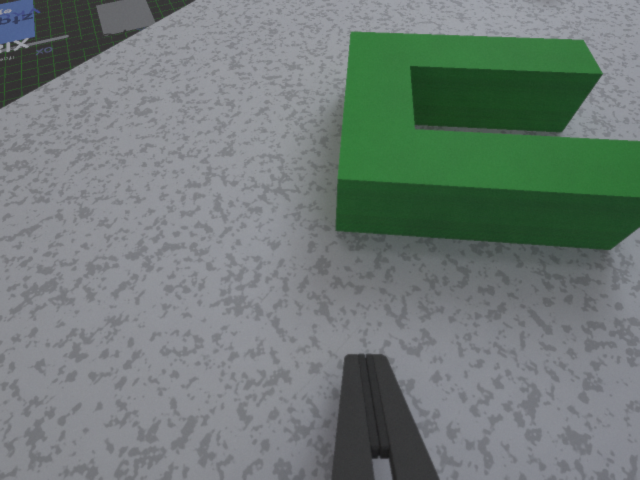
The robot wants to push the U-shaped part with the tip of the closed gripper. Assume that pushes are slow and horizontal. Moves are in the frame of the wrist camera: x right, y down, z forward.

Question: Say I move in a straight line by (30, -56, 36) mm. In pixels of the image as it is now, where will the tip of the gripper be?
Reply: (426, 192)

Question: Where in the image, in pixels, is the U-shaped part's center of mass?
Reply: (451, 128)

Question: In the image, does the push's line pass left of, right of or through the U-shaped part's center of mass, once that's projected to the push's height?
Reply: Through it

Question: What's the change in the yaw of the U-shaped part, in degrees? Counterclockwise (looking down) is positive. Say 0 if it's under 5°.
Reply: 0

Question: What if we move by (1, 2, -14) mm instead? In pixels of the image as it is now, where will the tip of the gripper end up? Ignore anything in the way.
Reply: (375, 383)
